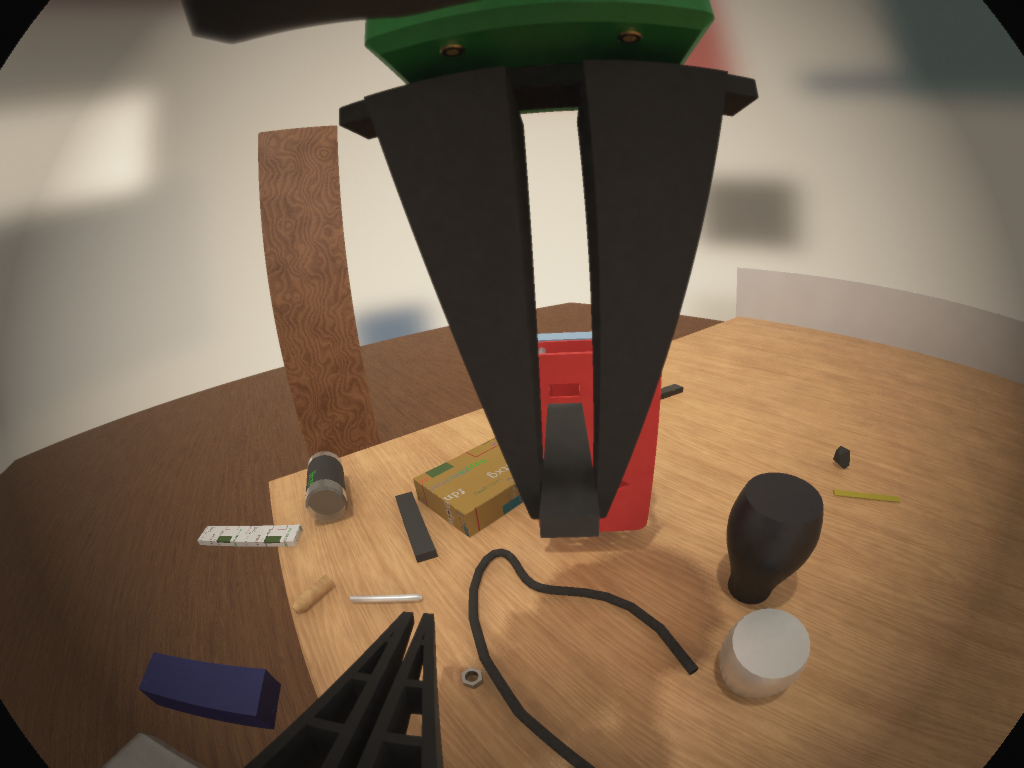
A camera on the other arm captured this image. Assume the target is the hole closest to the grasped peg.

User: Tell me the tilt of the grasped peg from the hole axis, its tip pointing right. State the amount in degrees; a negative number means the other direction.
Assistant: -1

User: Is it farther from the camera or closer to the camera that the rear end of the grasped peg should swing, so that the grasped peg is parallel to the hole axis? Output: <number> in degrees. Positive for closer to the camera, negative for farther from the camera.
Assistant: -2

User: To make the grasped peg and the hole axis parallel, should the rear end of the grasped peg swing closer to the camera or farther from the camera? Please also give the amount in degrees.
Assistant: farther, 2°

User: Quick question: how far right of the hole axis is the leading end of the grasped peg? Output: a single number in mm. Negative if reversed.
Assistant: 0.3

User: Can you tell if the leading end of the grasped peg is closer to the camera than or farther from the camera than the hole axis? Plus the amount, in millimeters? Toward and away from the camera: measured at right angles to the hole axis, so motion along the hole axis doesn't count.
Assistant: closer, 1.2 mm

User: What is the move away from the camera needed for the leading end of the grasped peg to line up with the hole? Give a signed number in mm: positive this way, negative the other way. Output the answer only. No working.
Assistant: 1.2

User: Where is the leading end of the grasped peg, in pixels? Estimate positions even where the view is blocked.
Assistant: (564, 410)

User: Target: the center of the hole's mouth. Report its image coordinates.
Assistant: (564, 390)

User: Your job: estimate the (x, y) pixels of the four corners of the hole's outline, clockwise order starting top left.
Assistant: (548, 384), (579, 383), (579, 396), (549, 397)

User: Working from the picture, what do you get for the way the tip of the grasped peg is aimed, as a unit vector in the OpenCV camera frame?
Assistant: [0.10, -0.31, 0.95]

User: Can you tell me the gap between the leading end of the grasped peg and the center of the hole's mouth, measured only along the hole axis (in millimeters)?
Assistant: 27.4 mm

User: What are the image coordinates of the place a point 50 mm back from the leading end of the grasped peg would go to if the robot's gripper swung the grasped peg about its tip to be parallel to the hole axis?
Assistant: (564, 475)

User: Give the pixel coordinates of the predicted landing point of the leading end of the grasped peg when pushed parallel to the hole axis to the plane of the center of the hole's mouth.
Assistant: (564, 388)

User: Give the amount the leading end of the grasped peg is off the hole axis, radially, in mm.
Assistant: 1.2 mm
